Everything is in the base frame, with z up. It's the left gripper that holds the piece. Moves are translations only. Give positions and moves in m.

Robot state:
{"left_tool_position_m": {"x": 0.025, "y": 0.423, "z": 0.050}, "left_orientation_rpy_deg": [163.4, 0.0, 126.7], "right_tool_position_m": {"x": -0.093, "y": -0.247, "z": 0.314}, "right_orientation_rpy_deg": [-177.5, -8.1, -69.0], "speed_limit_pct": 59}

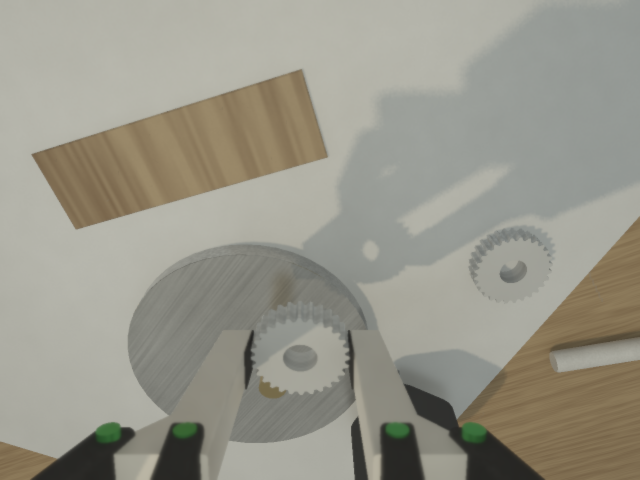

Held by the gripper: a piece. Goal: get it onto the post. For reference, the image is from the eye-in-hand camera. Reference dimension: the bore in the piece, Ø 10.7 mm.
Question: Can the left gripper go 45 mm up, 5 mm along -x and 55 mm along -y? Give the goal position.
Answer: {"x": 0.020, "y": 0.368, "z": 0.095}
